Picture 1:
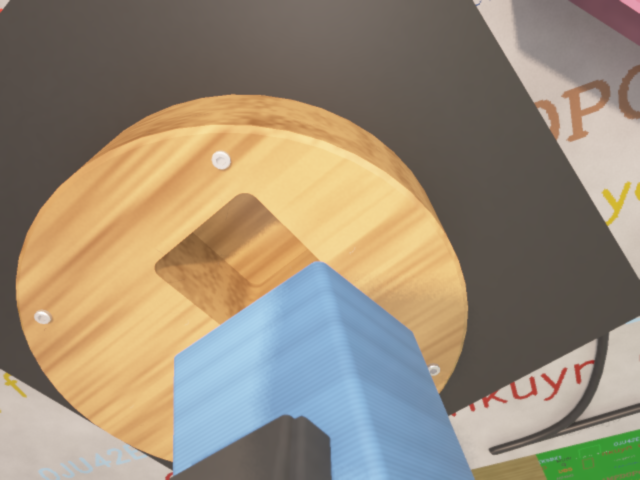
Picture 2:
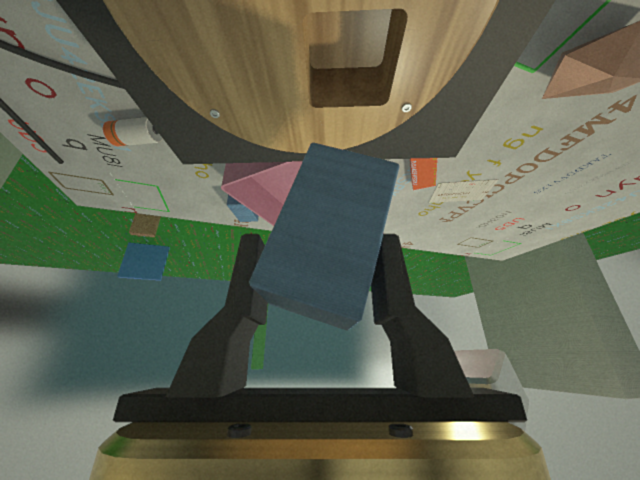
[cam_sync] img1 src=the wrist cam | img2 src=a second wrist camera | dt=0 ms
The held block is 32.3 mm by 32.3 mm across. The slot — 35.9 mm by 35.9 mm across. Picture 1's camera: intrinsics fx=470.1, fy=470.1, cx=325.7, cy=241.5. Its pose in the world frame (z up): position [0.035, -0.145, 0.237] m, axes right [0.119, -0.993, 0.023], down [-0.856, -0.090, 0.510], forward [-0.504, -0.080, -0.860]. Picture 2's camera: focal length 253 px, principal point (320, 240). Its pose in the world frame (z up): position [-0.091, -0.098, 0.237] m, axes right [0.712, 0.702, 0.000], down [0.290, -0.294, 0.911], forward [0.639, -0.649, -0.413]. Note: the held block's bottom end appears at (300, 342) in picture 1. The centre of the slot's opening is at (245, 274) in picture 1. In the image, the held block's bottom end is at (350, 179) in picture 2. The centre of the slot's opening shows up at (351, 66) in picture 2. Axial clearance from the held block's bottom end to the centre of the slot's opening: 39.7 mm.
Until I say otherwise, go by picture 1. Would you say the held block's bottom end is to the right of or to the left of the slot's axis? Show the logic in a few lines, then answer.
Tip at (300, 342), slot at (245, 274)
Gap along the axis ≈ 39.7 mm
Pushed straight in, it lands at (304, 234)
Its miss has a component of 52.9 px right
Scale that way ≈ 3.84 px/mm
Offset = 52.9 / 3.84 = 13.8 mm
So: Right
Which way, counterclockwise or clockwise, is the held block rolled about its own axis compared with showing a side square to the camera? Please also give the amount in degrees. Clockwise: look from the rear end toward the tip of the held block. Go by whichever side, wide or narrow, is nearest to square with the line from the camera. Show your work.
Across its tip, its midline runs from (239, 380) to (368, 300)
Square to the camera, that would run from (217, 361) to (380, 323)
So it's rolled about 31° counterclockwise
So: 31° counterclockwise
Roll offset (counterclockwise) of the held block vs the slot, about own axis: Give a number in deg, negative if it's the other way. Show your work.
Across its tip, its midline runs from (239, 380) to (368, 300)
Matched to the slot, that would run from (241, 381) to (366, 298)
So it's rolled about 2° clockwise
So: -2
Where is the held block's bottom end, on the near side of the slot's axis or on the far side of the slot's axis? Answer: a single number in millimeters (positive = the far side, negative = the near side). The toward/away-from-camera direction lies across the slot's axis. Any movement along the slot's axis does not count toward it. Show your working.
Picture 1: tip at (300, 342), slot at (245, 274)
Picture 2: tip at (350, 179), slot at (351, 66)
Let g be the gap along the axis, d the offset away from picture 1's camera, and s the offset to the right in picture 1
s ≈ 13.8 mm
In picture 1 it looks 10.2 mm out along the axis: 0.58 g + 0.81 d - 0.08 s = 10.2
In picture 2 it looks 37.5 mm out along the axis: 0.53 g - 0.73 d + 0.44 s = 37.5
Solving: g = 39.5 mm, d = -14.4 mm
So: -14.4
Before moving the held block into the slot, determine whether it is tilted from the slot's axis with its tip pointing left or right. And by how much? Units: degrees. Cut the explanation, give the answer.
13° left
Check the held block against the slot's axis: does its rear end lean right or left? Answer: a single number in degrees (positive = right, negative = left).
13
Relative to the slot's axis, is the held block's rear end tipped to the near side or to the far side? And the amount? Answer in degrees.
12° to the far side
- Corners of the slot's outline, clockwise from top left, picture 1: (148, 268), (245, 187), (339, 279), (245, 344)
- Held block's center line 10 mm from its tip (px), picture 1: (311, 391)
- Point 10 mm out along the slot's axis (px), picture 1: (240, 296)
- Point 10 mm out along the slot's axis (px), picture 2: (352, 83)
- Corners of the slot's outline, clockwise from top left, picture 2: (301, 12), (410, 7), (387, 105), (309, 108)
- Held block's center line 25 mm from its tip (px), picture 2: (332, 232)
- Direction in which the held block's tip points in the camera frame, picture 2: [0.31, -0.87, 0.38]
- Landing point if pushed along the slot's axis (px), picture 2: (345, 110)
